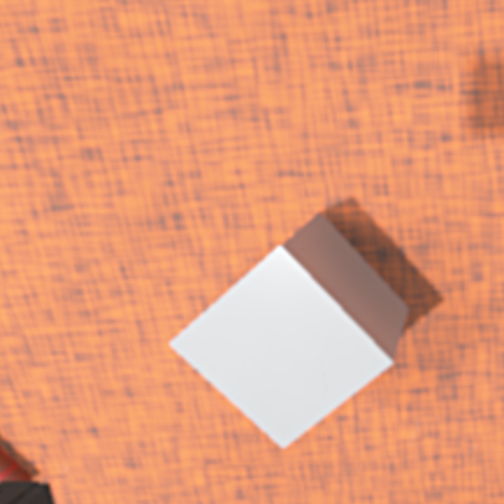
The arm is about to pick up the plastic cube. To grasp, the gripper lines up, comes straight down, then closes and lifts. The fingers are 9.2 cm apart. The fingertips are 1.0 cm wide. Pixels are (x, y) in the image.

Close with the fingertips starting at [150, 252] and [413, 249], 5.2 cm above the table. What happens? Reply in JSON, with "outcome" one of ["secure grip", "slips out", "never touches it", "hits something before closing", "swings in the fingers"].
{"outcome": "slips out"}
